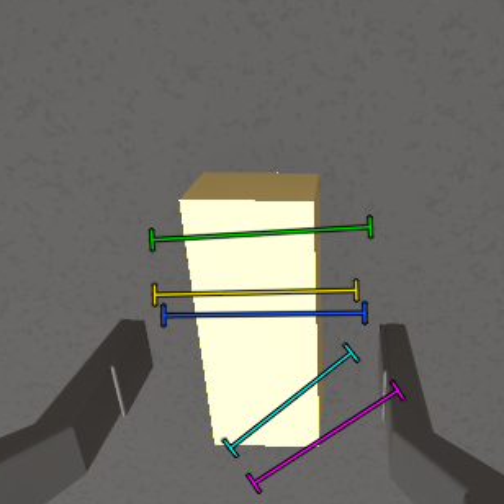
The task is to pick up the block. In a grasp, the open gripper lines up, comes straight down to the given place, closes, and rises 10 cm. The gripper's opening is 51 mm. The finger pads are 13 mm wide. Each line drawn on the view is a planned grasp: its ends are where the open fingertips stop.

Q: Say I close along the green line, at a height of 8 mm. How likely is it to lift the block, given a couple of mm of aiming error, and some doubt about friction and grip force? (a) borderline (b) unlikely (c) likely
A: c
